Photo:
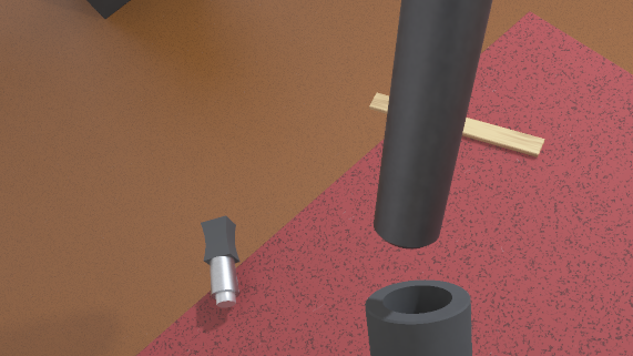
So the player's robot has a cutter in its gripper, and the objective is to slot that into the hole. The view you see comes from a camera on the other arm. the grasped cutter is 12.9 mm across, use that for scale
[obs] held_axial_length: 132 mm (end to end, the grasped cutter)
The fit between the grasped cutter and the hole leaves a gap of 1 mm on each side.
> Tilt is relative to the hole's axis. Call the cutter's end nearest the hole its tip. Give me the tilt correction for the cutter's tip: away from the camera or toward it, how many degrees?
Toward the camera, 17°
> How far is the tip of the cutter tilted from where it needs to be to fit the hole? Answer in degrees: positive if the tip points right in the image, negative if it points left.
-12°
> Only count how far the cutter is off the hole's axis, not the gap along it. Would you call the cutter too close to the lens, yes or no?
Yes
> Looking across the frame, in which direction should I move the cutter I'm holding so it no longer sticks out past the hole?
To the right.
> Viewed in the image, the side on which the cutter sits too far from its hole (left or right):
Left
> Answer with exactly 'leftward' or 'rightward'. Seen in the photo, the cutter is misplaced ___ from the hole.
leftward
